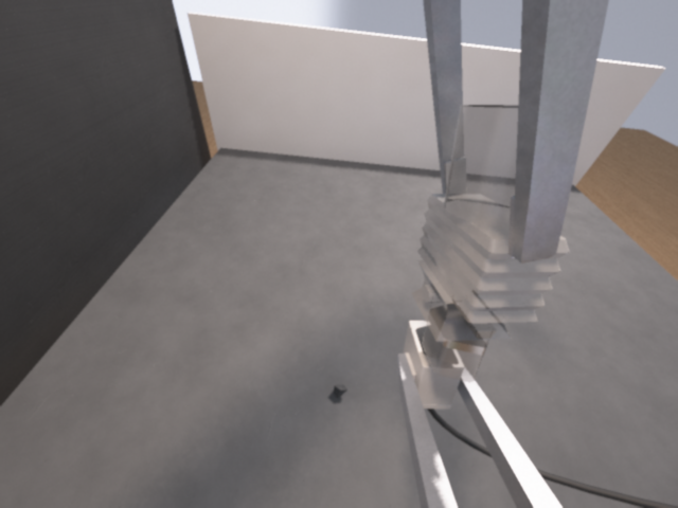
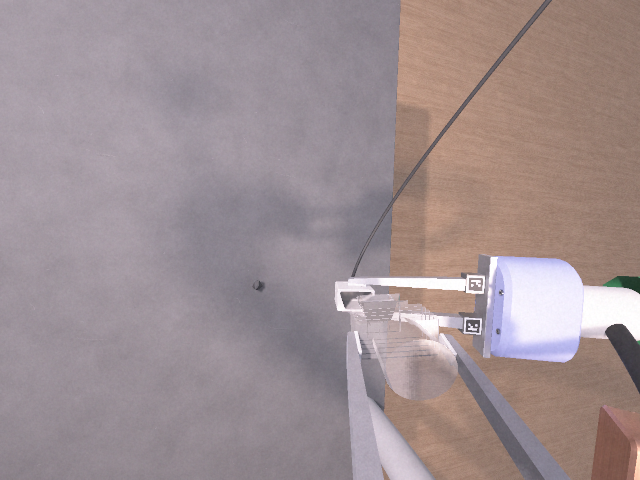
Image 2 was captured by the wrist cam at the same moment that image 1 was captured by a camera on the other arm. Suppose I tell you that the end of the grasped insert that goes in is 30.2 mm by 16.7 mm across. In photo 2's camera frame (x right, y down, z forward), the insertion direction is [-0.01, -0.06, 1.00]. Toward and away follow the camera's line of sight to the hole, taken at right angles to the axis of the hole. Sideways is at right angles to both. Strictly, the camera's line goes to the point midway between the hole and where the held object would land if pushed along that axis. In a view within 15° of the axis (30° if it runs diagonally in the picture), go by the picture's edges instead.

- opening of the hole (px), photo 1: (434, 341)
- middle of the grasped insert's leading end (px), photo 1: (443, 357)
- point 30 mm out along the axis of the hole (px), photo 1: (445, 297)
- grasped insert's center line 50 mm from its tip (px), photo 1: (468, 271)
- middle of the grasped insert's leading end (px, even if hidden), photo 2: (373, 303)
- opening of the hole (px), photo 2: (356, 300)
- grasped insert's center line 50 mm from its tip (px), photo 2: (388, 324)
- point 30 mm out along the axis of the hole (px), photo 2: (361, 311)
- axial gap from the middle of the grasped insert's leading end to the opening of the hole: 4 mm
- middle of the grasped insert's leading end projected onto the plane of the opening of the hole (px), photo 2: (372, 301)
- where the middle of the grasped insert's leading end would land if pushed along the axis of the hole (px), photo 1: (441, 363)
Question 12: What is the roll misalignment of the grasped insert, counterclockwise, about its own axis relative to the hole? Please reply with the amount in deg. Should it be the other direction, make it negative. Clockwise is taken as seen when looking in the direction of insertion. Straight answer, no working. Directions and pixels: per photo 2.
+5
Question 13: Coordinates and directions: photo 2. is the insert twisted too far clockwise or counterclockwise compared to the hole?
counterclockwise
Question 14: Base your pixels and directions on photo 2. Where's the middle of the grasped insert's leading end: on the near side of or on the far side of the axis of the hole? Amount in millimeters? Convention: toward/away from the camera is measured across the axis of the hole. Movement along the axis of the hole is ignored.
far side, 9 mm
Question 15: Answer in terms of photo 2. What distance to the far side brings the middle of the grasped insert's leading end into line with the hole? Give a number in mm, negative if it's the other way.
-9
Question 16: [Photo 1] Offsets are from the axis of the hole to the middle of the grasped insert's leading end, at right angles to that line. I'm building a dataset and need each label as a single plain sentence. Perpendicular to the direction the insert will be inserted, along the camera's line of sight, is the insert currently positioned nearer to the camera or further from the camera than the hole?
It is positioned nearer to the camera.
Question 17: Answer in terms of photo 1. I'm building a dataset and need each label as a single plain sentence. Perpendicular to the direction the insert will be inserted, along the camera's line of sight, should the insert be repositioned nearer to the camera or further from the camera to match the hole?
It should be repositioned further from the camera.
